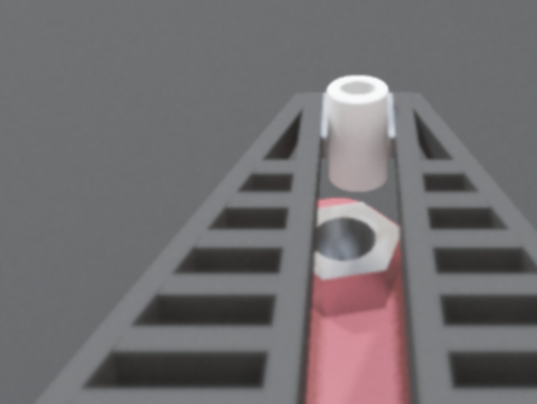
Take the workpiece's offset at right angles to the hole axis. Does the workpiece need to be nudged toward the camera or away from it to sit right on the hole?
Toward it

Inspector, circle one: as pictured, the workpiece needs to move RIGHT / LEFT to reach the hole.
Left

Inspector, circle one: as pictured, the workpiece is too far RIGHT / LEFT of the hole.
Right

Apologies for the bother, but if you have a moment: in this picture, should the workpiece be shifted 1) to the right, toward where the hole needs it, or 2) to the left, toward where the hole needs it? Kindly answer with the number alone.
2

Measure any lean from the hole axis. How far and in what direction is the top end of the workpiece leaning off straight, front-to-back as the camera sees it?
5° away from the camera

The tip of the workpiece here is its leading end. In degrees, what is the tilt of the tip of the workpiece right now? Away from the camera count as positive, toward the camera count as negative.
-5°
